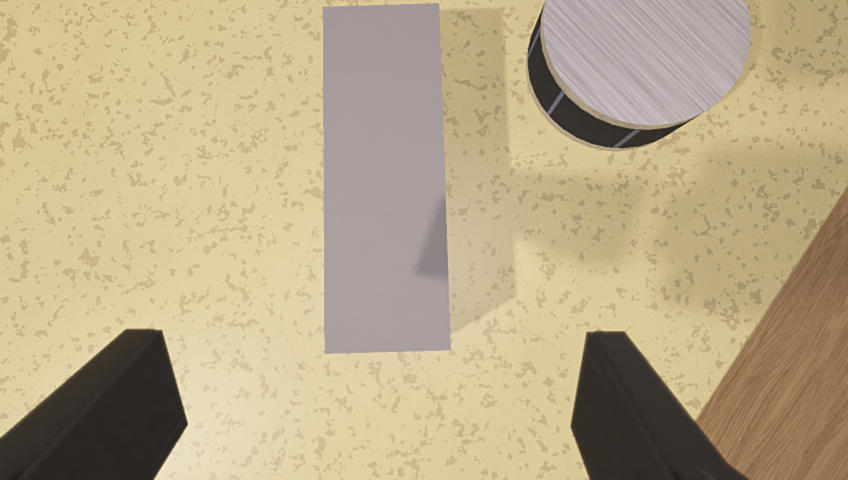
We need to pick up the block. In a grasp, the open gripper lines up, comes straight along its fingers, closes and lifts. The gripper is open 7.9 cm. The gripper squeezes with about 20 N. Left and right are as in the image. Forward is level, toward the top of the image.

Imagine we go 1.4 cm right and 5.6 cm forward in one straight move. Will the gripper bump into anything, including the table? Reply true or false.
false
